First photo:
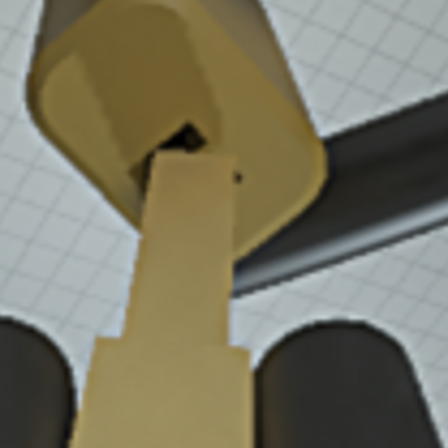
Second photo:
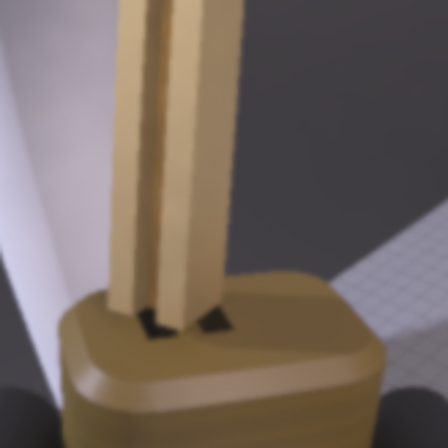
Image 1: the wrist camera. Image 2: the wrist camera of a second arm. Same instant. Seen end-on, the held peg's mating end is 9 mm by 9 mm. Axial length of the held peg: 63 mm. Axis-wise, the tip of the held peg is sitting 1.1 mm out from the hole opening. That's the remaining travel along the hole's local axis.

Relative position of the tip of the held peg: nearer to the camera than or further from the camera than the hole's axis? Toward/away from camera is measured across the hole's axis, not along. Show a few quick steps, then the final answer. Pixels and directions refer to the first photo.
The first photo: tip at (193, 189), hole at (184, 175)
The second photo: tip at (165, 305), hole at (180, 313)
Let g be the gap along the axis, d the offset away from the first photo's camera, and s the offset to the right in the first photo
s ≈ 0.7 mm
In the first photo it looks 1.7 mm out along the axis: 0.38 g + 0.92 d - 0.01 s = 1.7
In the second photo it looks 0.8 mm out along the axis: 0.87 g + 0.15 d - 0.47 s = 0.8
Solving: g = 1.1 mm, d = 1.4 mm
Answer: Further
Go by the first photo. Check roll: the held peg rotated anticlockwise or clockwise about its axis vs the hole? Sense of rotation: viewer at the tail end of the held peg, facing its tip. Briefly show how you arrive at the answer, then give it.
Across its tip, its midline runs from (153, 186) to (233, 192)
Matched to the hole, that would run from (163, 212) to (223, 166)
So it's rolled about 44° clockwise
Answer: Clockwise
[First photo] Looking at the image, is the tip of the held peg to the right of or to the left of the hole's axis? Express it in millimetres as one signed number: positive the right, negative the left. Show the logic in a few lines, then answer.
Tip at (193, 189), hole at (184, 175)
Gap along the axis ≈ 1.1 mm
Pushed straight in, it lands at (192, 186)
Its miss has a component of 6.6 px to the right
Scale that way ≈ 8.81 px/mm
Offset = 6.6 / 8.81 = 0.7 mm
Answer: 0.7
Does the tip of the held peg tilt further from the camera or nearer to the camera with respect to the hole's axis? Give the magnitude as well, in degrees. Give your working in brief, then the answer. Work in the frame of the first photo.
If it were straight, the held peg would be seen about 23° from end-on
It's seen about 24° from end-on
Its tail end leans 24 - 23 = 1° further from the camera, so its tip points nearer to the camera
Answer: 1 deg nearer
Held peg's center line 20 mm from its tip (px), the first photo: (184, 271)
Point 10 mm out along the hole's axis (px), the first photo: (189, 210)
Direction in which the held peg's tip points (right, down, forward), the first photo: [0.06, -0.27, 0.96]
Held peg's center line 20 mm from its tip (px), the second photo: (175, 123)
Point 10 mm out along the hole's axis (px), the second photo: (183, 229)
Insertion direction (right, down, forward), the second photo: [-0.04, 0.92, 0.38]
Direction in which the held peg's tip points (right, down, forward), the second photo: [-0.06, 0.96, 0.29]
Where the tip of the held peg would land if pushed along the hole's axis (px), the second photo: (165, 313)
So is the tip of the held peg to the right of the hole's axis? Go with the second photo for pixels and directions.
No
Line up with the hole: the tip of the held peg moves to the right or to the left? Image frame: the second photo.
Right
